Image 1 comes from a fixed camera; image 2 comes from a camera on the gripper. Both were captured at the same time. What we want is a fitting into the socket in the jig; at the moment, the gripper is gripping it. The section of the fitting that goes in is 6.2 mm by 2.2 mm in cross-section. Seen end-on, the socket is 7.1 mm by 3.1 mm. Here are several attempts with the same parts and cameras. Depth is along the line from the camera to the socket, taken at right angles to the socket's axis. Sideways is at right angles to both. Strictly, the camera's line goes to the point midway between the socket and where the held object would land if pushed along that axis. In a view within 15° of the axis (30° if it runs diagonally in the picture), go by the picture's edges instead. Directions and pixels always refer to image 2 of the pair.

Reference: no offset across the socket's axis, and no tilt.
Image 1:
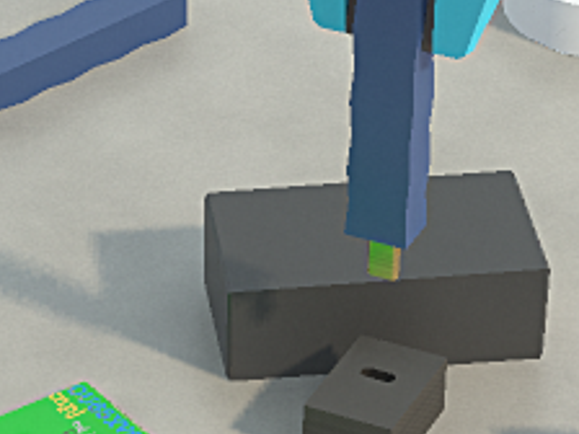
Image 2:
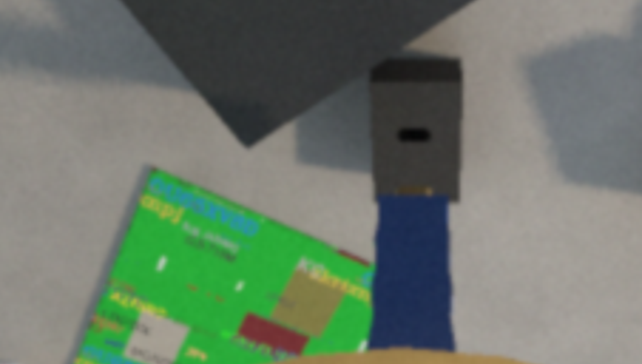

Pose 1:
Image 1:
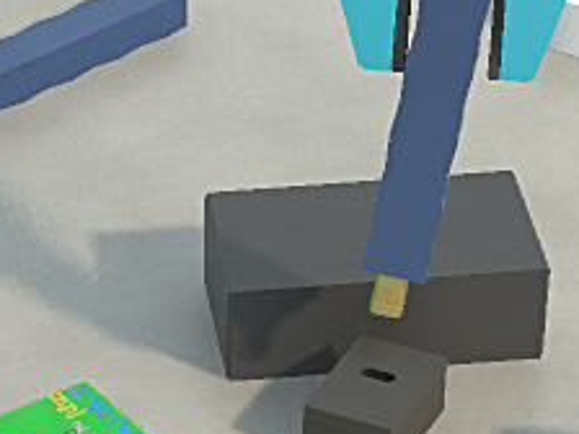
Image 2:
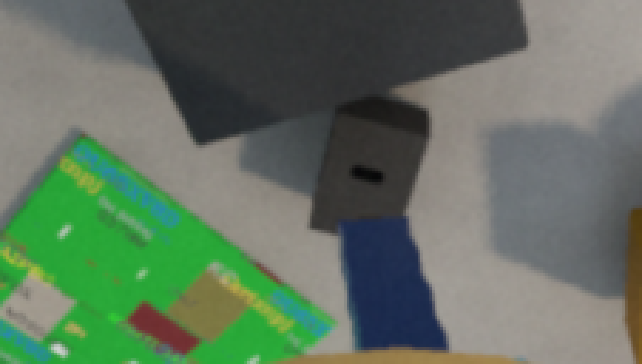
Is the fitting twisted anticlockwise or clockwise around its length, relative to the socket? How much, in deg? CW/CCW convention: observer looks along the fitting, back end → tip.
Anticlockwise, 16°
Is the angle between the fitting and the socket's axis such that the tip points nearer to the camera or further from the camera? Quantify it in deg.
Further, 8°
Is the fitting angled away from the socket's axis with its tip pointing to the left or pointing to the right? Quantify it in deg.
Left, 7°
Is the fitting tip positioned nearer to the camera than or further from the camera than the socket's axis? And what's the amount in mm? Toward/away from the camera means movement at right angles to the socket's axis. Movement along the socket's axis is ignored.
Further, 1.4 mm
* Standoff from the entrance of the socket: 15.5 mm

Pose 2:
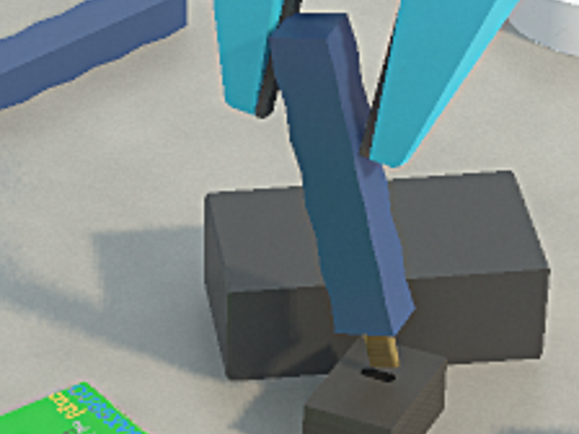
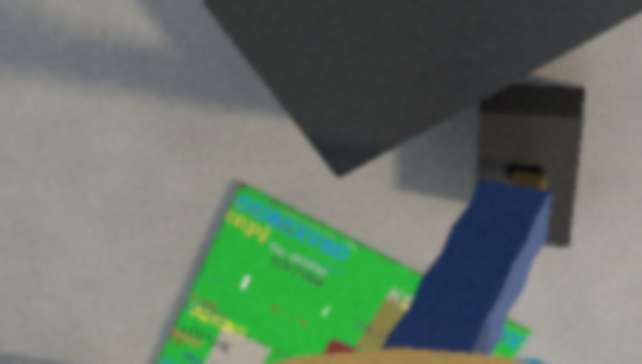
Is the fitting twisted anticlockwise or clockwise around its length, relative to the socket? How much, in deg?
0°
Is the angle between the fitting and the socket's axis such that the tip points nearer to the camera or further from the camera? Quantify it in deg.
Nearer, 4°
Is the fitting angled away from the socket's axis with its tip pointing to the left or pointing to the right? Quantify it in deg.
Right, 13°
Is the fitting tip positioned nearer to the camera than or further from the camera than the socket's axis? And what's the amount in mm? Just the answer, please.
Nearer, 0.3 mm
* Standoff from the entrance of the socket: 2.5 mm

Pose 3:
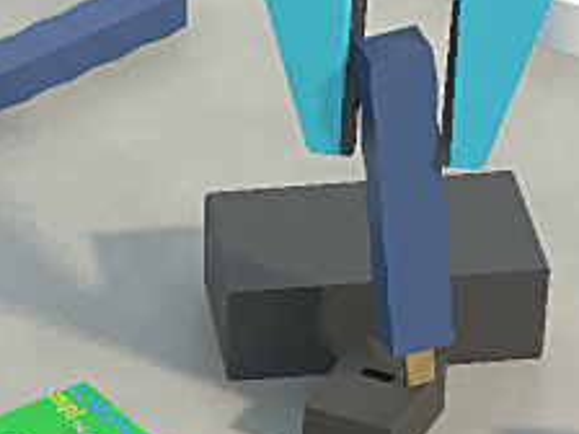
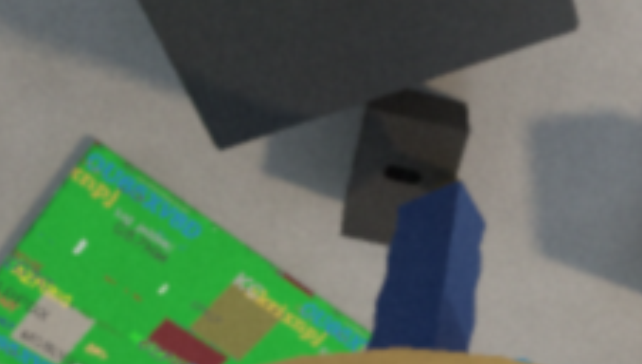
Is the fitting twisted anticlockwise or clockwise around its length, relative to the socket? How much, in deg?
Anticlockwise, 43°
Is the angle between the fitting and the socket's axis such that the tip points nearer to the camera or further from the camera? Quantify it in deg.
Nearer, 1°
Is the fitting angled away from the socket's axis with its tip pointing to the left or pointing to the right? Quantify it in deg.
Right, 6°
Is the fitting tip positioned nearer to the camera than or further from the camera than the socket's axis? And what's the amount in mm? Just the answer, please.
Further, 1.8 mm
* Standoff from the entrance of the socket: 0.9 mm

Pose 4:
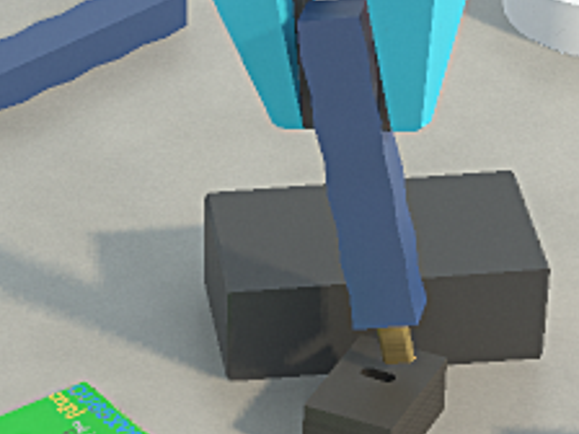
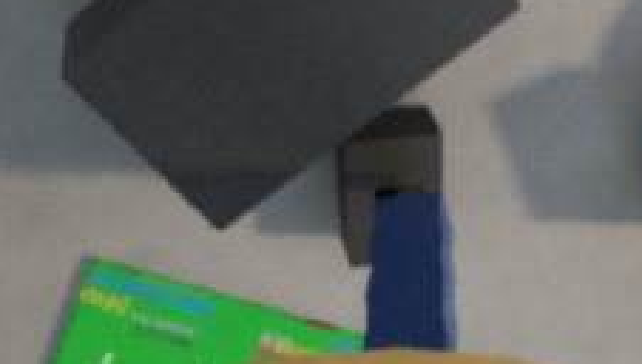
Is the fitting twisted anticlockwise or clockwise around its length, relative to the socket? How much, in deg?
Anticlockwise, 13°
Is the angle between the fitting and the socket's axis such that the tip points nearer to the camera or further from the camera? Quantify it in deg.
Further, 5°
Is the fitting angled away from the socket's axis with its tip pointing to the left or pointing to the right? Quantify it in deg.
Right, 12°
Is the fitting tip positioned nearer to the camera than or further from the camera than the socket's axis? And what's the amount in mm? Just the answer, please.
Nearer, 0.5 mm
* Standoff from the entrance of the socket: 3.2 mm

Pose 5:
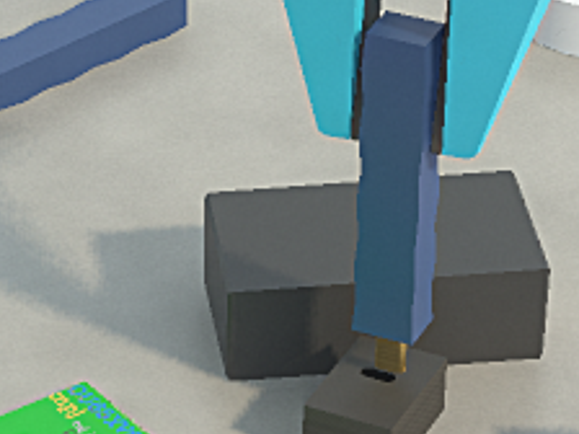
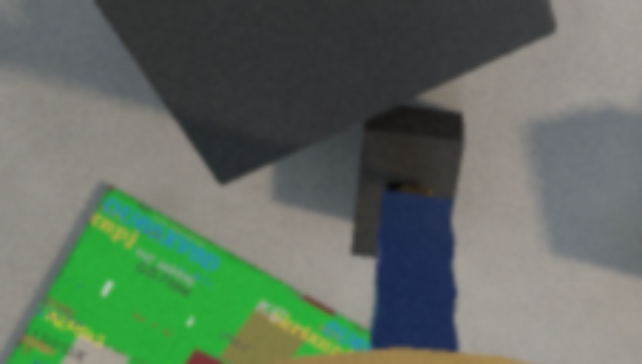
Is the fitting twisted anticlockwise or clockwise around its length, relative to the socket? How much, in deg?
0°
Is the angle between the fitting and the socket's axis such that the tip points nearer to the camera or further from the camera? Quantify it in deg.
0°
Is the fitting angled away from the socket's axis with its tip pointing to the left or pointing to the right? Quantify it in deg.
0°
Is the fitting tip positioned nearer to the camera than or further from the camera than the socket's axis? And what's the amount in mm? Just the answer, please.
Nearer, 0.7 mm
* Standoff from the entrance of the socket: 1.5 mm
